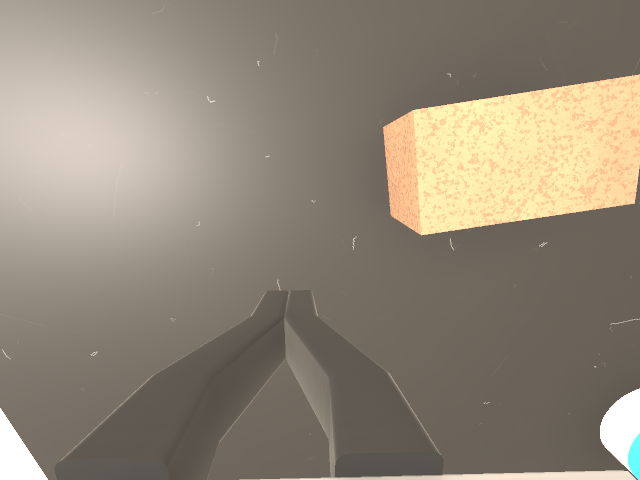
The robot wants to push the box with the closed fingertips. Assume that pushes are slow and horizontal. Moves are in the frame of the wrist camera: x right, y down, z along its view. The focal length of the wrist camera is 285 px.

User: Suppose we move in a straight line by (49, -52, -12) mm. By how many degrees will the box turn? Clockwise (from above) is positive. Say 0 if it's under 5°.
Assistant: 13

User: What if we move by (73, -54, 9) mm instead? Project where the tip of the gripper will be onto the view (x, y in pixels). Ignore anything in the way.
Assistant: (467, 176)
